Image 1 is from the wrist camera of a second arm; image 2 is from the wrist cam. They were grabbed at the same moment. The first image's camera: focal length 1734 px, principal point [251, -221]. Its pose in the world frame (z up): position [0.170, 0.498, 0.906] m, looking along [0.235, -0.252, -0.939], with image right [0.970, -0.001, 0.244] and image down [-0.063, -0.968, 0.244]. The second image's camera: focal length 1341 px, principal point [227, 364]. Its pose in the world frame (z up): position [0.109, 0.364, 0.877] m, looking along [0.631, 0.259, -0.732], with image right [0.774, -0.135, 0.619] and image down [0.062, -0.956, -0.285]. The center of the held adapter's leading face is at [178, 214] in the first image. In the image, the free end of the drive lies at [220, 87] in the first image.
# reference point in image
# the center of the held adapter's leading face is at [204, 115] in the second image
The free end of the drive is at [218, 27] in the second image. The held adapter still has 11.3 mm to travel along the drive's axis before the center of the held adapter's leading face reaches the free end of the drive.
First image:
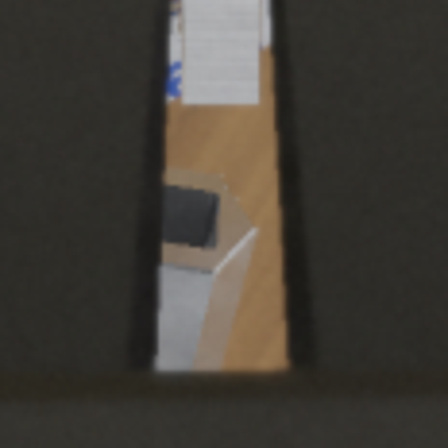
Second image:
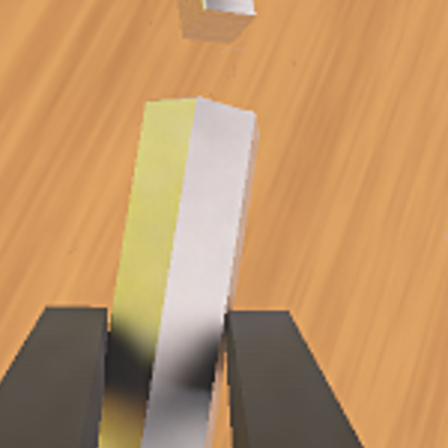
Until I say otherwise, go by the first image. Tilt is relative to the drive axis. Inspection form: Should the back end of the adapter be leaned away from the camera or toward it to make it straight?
The back end should be leaned 15.7° toward the camera.

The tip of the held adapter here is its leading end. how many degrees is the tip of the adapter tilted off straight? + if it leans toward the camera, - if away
+15.7°

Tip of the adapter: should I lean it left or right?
Left.

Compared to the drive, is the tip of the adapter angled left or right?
Right.

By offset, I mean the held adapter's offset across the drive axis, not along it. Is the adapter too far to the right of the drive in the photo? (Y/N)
N

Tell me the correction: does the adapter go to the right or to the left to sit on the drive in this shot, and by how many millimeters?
To the right, 4 millimeters

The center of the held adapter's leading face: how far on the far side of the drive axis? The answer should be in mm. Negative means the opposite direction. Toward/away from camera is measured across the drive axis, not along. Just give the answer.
0
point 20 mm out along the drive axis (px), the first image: [221, 306]
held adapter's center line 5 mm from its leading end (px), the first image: [168, 257]
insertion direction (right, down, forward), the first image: [0.00, -0.97, -0.25]
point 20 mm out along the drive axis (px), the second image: [243, 194]
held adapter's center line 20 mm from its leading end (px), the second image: [175, 298]
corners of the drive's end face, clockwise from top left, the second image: [204, 8], [256, 15], [231, 44], [181, 38]
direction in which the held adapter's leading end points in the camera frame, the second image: [0.15, -0.98, 0.11]
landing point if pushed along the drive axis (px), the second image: [190, 21]
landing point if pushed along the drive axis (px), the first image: [177, 89]

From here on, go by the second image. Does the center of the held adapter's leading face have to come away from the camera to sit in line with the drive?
yes

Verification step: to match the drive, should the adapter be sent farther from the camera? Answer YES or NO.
YES
